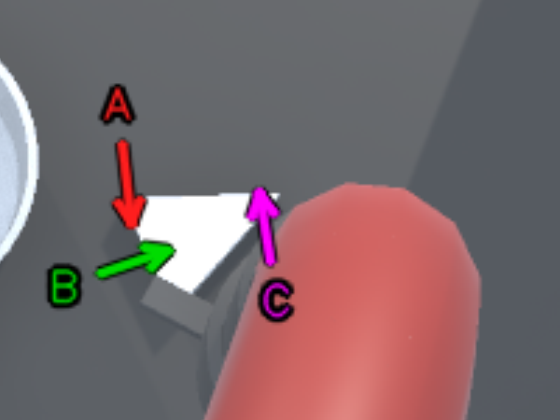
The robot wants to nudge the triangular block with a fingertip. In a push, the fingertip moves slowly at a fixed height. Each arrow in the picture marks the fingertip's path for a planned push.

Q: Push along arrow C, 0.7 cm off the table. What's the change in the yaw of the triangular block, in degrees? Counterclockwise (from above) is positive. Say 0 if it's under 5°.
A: 21
